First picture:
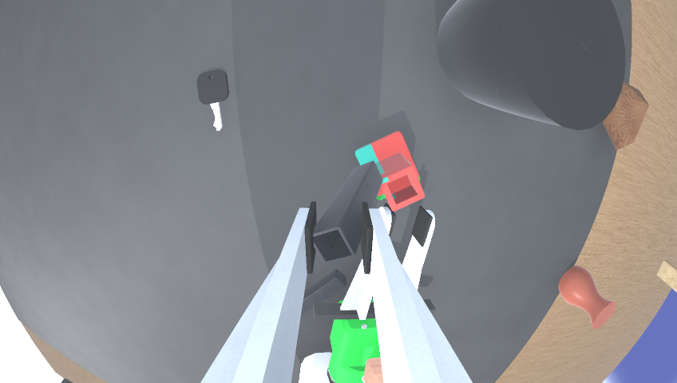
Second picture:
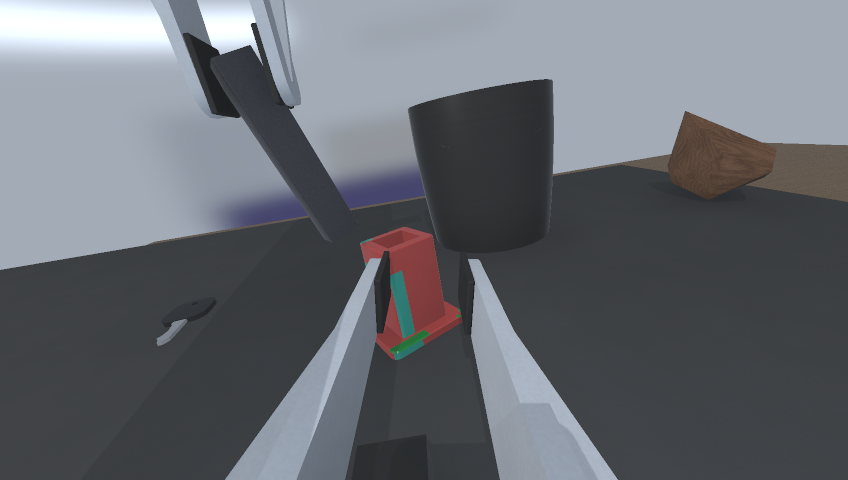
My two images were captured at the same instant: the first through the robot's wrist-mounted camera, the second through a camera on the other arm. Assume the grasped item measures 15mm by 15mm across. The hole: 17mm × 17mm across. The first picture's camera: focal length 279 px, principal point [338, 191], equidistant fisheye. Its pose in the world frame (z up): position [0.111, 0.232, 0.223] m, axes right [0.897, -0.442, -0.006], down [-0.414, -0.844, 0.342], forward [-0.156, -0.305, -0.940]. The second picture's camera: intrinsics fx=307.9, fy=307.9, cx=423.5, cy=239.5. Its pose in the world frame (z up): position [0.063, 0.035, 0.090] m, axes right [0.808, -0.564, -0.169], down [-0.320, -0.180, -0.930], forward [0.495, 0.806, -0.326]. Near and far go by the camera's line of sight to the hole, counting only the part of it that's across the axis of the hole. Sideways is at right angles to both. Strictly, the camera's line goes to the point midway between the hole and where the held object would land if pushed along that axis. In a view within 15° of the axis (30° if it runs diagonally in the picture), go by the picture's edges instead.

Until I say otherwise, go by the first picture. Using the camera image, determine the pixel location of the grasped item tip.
[368, 174]
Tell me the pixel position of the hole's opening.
[402, 189]
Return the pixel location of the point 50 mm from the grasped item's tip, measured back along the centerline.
[349, 211]
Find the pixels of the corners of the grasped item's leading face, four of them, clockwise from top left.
[353, 168], [373, 160], [383, 180], [363, 188]
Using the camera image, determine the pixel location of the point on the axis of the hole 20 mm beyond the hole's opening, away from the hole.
[409, 200]
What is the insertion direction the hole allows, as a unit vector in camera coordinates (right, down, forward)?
[0.01, -0.34, 0.94]
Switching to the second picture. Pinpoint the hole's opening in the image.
[395, 238]
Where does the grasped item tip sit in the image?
[341, 232]
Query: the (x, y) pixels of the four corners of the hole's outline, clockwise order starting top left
[370, 241], [401, 230], [420, 236], [387, 248]
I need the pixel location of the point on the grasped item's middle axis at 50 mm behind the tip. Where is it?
[278, 133]
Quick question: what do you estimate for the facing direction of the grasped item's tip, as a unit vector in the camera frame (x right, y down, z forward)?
[0.41, 0.81, 0.42]
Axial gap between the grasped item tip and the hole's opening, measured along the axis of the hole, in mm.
5.1 mm
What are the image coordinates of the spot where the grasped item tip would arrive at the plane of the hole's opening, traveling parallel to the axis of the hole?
[344, 241]
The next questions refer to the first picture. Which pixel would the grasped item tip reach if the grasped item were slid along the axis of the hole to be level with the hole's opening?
[367, 172]
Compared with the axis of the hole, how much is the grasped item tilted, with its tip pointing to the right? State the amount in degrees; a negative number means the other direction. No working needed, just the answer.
16
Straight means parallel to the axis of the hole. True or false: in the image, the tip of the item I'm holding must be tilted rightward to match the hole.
False
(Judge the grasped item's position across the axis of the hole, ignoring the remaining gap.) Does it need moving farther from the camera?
Yes.
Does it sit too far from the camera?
No.
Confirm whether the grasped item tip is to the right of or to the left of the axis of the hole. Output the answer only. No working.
Left
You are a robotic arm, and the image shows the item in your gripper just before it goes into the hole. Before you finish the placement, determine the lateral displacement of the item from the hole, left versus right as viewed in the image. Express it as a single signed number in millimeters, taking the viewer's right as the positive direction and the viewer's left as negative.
-16.2 mm
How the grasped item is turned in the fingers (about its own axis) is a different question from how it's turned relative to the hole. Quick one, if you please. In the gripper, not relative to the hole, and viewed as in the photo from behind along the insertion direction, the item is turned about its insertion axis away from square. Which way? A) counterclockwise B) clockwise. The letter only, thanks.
A
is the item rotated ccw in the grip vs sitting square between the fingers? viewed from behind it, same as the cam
yes
